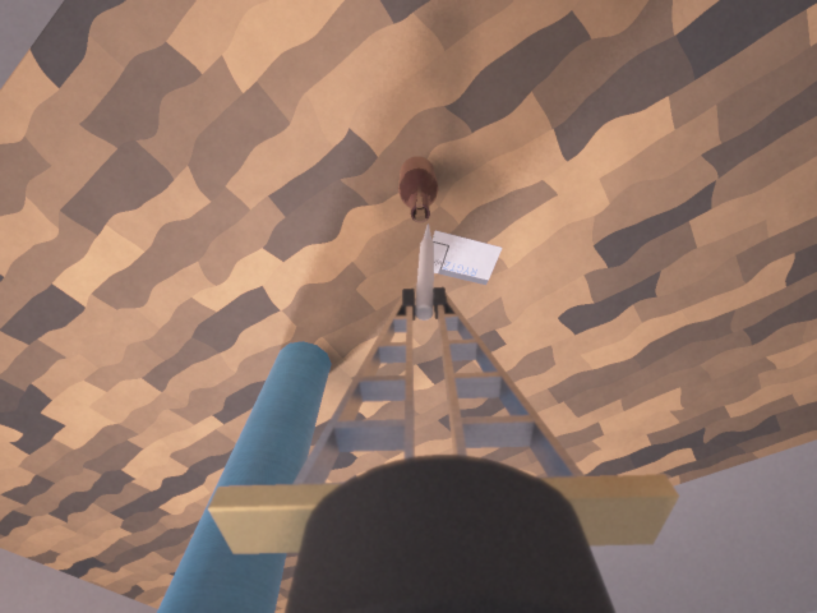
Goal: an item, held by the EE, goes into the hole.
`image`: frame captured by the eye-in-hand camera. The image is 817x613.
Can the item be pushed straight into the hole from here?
No. Tilt the item's rear end 3.6° right, pivoting on its leading end. Move the item 4.9 mm left. Then slide it straight in.
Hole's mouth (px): [420, 213]
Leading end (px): [428, 224]
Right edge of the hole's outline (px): [427, 212]
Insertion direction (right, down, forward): [0.00, -0.53, 0.85]
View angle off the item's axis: 20.6°
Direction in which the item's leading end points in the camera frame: [0.06, -0.55, 0.83]
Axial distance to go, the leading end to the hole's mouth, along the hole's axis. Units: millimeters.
Hard to tell from this far: about 8 to 39 mm. A closer look would help.
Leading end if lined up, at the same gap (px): [421, 225]
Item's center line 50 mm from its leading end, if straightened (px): [431, 252]
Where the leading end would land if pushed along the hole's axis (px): [426, 213]
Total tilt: 3.7°
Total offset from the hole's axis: 4.9 mm
